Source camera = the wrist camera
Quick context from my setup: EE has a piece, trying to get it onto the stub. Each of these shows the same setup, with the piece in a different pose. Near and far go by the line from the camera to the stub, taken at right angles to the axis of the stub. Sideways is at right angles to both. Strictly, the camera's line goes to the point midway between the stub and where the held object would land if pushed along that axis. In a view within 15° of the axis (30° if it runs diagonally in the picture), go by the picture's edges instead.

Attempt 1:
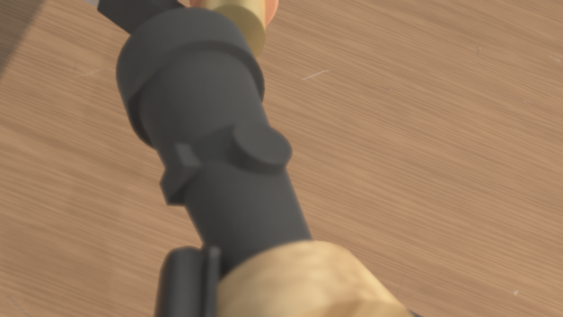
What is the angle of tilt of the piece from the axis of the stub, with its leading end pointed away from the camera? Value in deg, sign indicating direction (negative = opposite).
-8
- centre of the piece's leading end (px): [182, 66]
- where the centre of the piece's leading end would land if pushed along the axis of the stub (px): [186, 43]

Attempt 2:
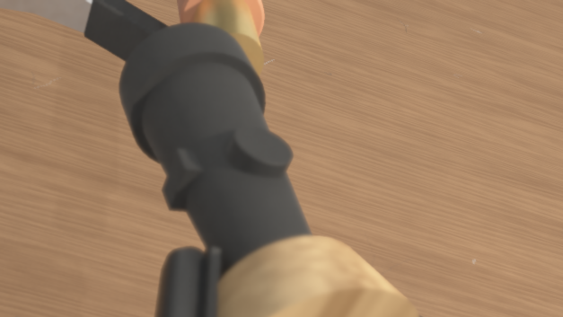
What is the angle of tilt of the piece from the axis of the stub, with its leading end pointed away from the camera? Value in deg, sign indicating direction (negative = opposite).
-5
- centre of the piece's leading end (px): [184, 82]
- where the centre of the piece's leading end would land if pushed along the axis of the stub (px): [179, 46]

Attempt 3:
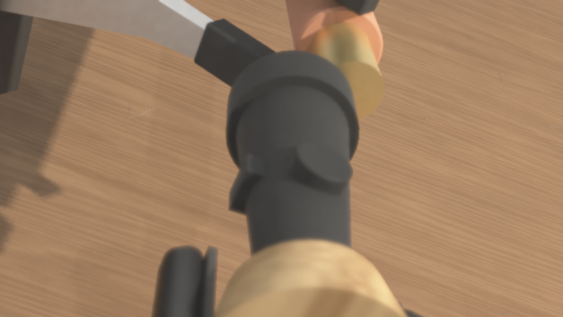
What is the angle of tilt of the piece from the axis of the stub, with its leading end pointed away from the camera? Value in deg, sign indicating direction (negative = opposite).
0
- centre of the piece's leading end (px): [290, 108]
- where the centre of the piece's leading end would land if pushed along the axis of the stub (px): [289, 103]

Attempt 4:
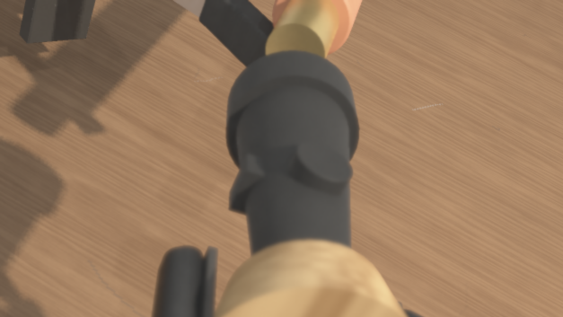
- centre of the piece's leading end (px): [290, 108]
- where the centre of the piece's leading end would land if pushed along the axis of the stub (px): [309, 66]

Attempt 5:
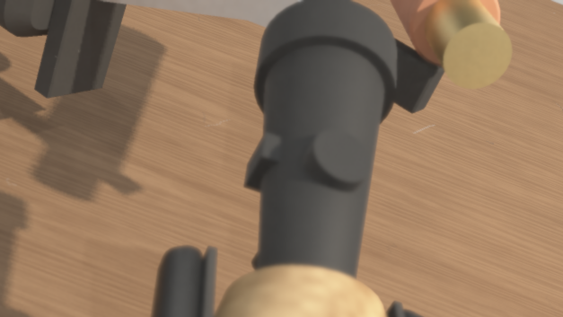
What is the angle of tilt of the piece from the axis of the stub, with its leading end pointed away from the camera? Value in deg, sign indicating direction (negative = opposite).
-15
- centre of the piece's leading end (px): [327, 53]
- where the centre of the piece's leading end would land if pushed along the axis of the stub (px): [325, 44]

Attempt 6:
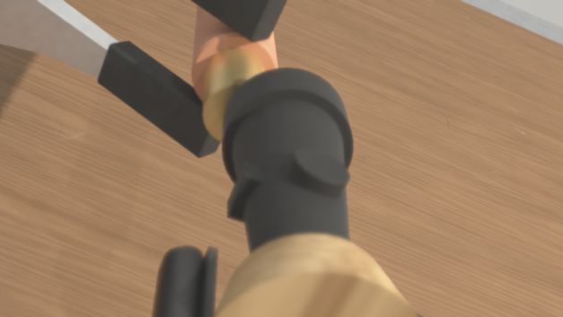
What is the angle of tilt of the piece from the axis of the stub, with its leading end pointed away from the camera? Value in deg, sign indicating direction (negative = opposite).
1
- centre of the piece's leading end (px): [284, 126]
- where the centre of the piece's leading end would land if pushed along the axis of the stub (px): [284, 125]

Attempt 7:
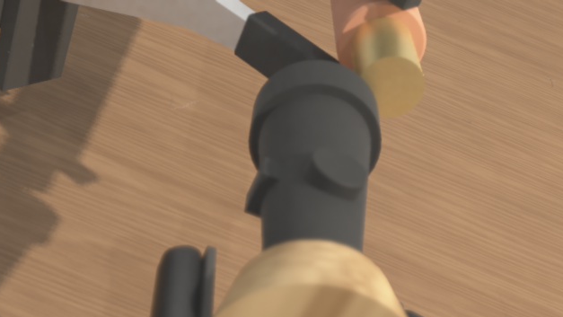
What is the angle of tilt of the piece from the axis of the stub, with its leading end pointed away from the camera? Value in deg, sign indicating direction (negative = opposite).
1
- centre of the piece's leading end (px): [315, 118]
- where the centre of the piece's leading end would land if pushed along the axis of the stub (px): [315, 116]

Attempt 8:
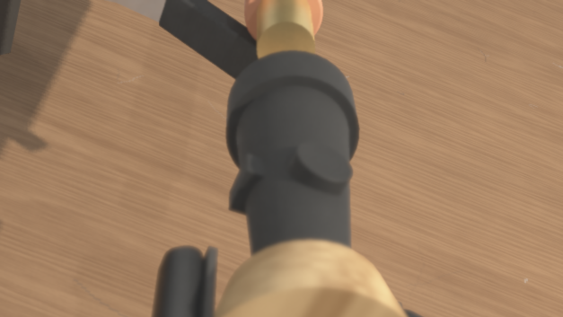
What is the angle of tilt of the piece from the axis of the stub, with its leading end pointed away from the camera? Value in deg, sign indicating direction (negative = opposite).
0
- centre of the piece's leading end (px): [290, 108]
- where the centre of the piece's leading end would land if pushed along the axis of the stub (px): [286, 49]
